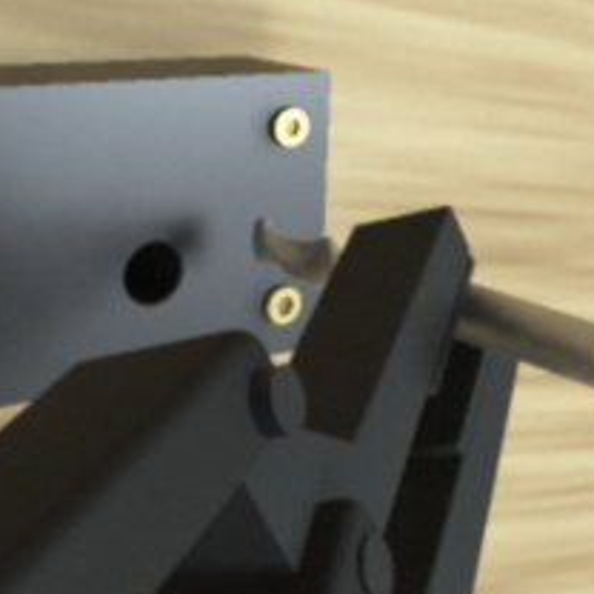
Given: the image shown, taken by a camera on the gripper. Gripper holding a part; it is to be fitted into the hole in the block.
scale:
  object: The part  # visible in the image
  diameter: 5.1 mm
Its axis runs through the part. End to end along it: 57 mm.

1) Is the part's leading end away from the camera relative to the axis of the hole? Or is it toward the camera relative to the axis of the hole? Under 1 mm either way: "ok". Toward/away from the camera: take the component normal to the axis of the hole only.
Away
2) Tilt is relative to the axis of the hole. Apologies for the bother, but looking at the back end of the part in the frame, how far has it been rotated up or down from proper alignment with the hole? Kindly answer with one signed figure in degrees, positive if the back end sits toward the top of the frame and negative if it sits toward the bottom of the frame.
-2°
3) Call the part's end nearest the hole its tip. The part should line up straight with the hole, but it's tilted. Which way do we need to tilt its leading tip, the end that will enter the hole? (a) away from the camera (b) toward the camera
b
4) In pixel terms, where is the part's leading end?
(263, 241)
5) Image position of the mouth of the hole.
(153, 273)
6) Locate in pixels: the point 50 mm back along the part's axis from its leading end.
(576, 348)
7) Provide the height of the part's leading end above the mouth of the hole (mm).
5.8 mm
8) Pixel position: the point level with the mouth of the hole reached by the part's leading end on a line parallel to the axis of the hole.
(228, 231)
